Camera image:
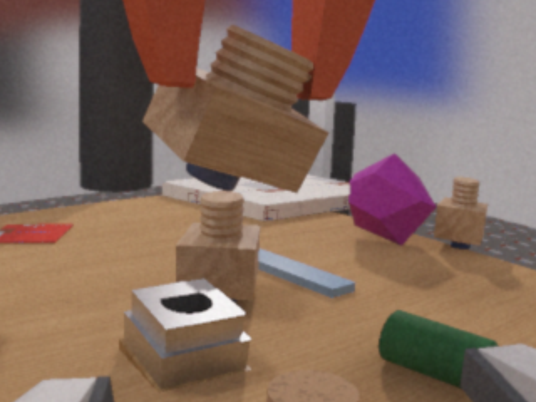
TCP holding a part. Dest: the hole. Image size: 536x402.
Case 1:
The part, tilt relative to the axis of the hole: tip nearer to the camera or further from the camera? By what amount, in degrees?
further, 1°
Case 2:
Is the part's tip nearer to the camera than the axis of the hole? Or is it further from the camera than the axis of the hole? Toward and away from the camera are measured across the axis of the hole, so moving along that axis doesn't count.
further
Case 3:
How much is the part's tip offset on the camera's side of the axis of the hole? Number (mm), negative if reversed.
-6
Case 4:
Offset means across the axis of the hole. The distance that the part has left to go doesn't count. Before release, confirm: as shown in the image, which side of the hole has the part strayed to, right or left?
Right
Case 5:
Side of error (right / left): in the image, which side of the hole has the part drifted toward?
Right
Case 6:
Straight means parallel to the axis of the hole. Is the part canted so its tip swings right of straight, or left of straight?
Left
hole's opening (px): (186, 301)
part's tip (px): (209, 178)
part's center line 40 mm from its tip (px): (264, 63)
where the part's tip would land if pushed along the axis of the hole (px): (200, 294)
